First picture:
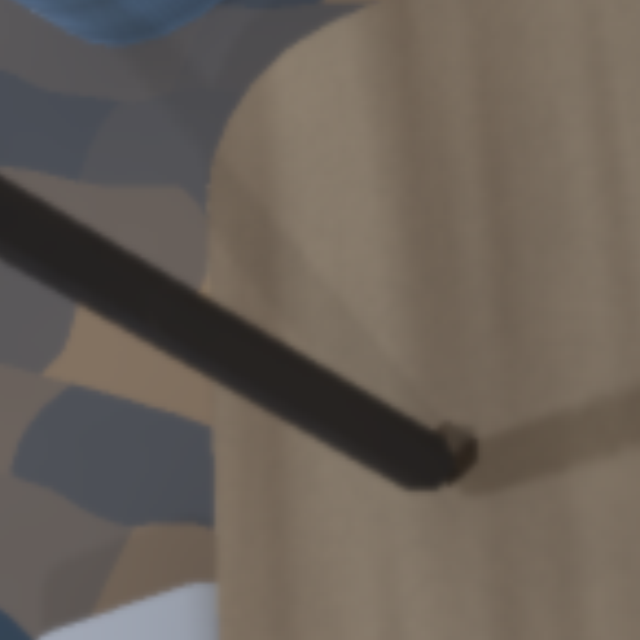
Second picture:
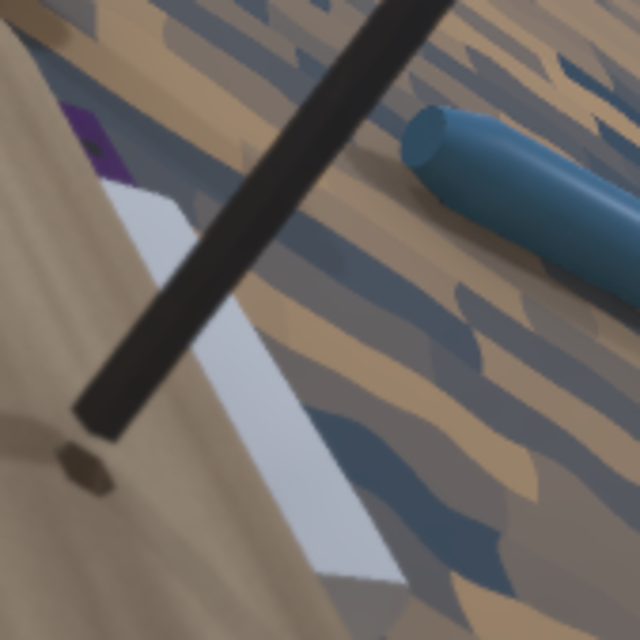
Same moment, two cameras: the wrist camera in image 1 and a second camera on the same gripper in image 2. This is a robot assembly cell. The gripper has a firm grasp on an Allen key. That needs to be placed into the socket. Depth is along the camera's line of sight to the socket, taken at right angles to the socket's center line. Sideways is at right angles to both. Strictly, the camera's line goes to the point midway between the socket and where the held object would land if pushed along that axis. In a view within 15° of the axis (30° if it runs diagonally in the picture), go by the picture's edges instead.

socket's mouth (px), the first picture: (448, 452)
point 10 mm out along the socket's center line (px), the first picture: (341, 385)
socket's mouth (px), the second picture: (85, 469)
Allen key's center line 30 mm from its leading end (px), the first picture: (90, 269)

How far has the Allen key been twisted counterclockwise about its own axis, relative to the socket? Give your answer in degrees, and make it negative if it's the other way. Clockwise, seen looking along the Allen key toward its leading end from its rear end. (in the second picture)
14

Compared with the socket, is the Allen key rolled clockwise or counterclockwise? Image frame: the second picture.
counterclockwise
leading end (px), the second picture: (95, 422)
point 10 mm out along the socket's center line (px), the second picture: (194, 339)
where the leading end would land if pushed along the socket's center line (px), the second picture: (74, 446)
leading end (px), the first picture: (429, 466)

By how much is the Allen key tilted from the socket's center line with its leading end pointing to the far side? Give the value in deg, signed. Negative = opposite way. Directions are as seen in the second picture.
-1

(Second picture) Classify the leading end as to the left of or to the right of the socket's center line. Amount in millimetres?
left, 1 mm
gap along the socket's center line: 2 mm

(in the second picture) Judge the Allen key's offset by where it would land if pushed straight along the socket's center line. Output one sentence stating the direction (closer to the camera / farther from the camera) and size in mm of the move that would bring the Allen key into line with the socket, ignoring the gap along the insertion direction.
Move it 1 mm closer to the camera.

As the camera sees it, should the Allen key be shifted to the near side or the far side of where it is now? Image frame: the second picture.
the near side

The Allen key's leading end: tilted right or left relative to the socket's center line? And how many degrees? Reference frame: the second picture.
right, 3°

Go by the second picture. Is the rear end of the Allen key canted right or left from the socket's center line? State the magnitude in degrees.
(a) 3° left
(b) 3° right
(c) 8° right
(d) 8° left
a
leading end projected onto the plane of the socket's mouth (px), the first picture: (449, 478)

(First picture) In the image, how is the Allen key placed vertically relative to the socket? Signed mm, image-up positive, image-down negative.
-1 mm

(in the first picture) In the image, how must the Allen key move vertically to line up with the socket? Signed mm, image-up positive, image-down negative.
+1 mm
